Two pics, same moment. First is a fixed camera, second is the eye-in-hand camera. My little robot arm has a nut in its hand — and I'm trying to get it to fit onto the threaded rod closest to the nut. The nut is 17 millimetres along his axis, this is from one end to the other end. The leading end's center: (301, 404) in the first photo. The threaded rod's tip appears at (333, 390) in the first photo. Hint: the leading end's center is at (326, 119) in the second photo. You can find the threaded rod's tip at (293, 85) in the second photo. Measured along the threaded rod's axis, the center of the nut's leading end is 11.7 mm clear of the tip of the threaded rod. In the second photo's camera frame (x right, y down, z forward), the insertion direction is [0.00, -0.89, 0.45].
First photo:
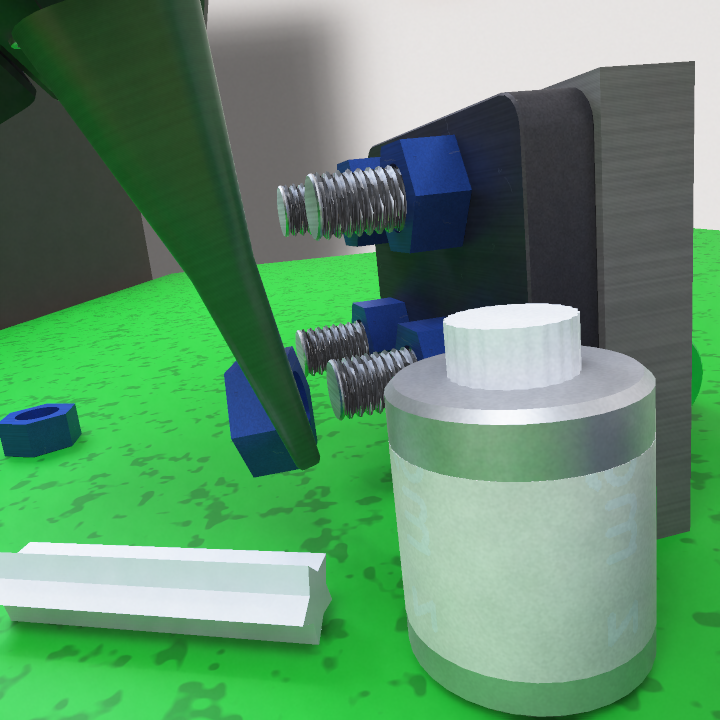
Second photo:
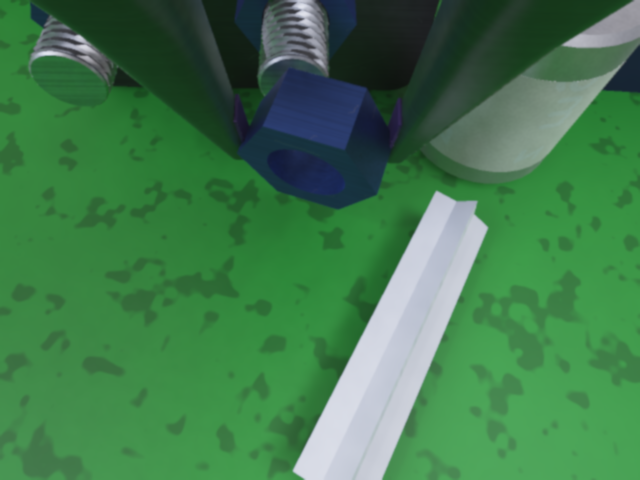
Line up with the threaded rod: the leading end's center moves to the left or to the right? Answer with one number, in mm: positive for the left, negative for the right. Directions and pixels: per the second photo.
+9
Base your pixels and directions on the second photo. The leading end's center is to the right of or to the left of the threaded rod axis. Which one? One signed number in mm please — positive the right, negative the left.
+9
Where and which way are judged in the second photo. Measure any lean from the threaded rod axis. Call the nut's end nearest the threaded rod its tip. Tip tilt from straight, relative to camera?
7° toward the camera.
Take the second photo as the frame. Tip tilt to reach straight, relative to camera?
7° away from the camera.
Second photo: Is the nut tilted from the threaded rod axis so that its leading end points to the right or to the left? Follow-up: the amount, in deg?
18° right
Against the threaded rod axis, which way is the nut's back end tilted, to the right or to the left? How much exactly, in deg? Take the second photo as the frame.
18° left
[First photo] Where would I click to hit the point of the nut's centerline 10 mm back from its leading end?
(268, 411)
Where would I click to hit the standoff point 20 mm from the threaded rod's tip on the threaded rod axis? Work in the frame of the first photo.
(269, 401)
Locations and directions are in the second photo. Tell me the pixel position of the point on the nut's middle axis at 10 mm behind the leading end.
(314, 150)
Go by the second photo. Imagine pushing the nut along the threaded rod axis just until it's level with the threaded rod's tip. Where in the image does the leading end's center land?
(326, 86)
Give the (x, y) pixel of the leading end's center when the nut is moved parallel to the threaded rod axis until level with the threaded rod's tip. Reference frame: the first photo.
(339, 397)
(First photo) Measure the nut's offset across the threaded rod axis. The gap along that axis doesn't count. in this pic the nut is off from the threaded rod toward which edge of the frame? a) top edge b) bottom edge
b
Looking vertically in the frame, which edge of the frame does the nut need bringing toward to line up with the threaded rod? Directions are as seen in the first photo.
The top edge
